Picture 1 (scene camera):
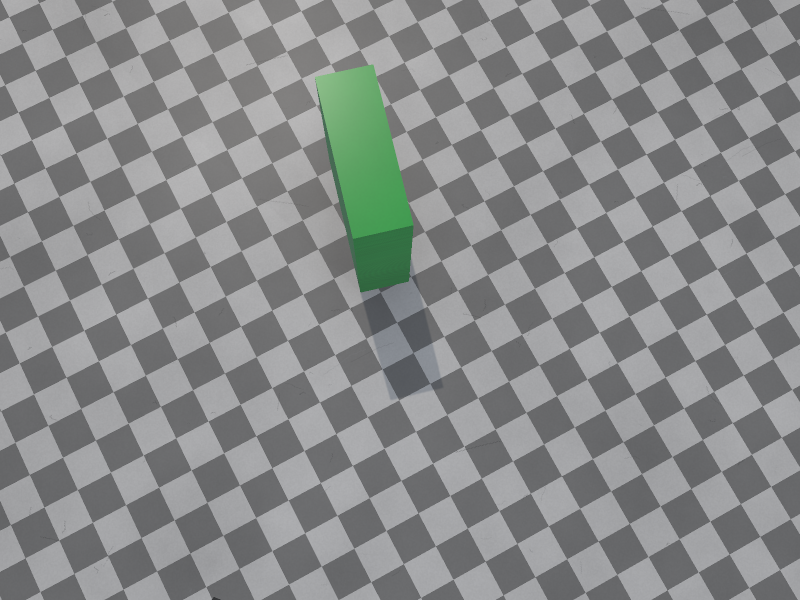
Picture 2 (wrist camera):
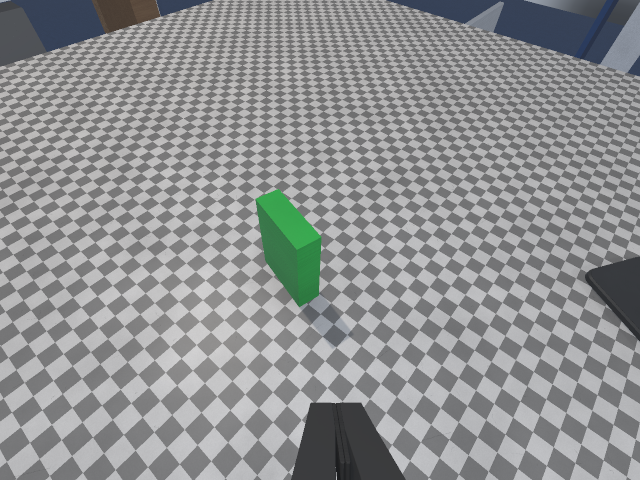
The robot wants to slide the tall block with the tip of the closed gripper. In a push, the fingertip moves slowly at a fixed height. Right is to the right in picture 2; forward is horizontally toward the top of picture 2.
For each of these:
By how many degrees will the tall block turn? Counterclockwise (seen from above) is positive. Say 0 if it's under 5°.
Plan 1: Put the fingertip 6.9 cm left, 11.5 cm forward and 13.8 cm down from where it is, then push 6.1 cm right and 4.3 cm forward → 59
